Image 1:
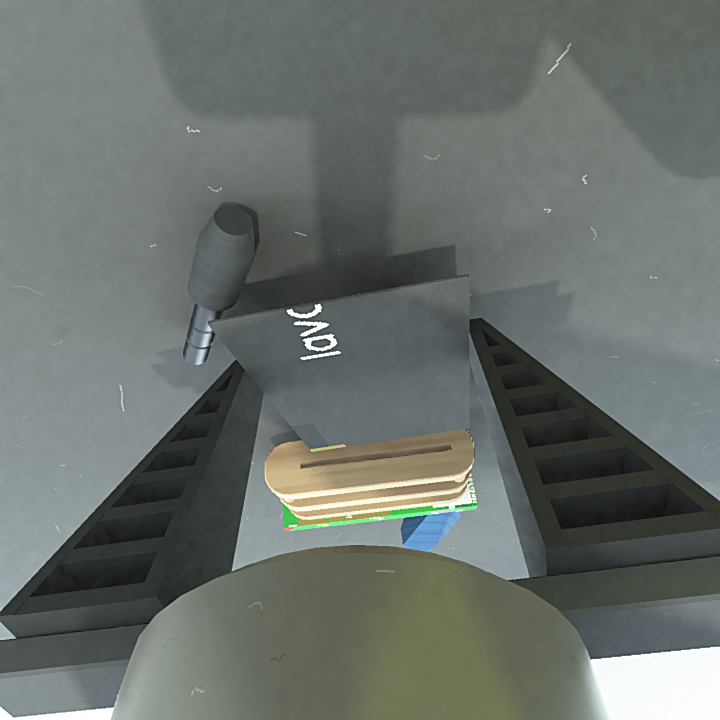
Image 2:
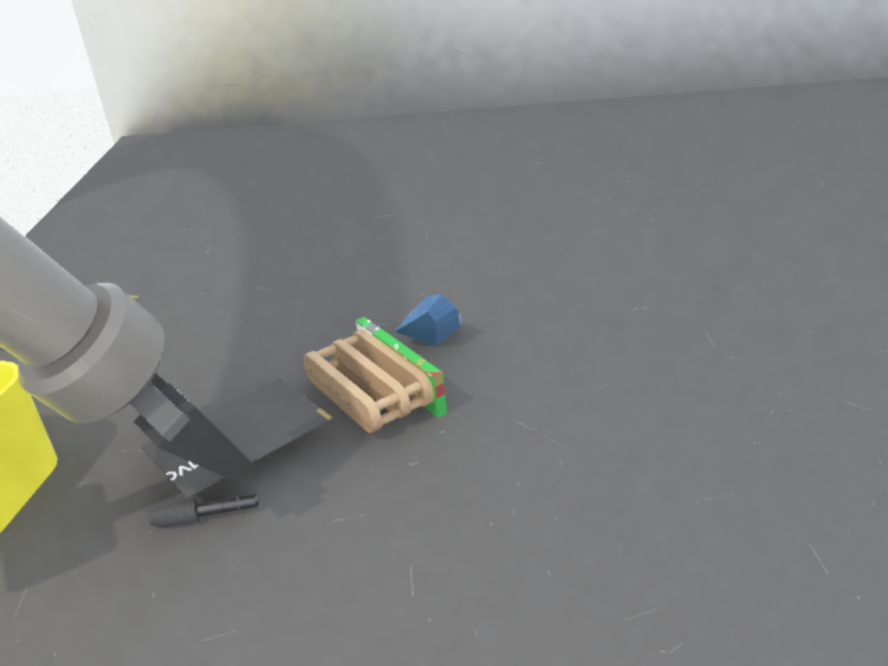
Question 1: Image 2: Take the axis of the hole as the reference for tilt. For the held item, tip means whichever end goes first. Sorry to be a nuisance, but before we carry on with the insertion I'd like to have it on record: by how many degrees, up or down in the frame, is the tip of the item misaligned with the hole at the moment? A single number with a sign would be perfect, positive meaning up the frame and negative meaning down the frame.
+2°

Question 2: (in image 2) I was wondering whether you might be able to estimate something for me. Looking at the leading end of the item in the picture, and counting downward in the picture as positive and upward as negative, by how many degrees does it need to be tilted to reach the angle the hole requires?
+2°

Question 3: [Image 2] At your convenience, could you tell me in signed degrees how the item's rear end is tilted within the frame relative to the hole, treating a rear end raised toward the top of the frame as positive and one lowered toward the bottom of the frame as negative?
-2°

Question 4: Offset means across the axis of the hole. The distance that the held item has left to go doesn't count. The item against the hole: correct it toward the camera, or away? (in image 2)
toward the camera

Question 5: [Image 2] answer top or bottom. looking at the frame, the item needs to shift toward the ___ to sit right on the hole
bottom

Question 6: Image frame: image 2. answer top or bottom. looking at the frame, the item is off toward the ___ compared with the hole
top

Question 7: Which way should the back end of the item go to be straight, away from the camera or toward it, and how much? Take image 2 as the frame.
Away from the camera, 4 degrees.

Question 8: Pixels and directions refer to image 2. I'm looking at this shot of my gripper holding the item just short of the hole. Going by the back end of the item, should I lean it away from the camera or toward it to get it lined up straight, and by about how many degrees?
Away from the camera, 4°
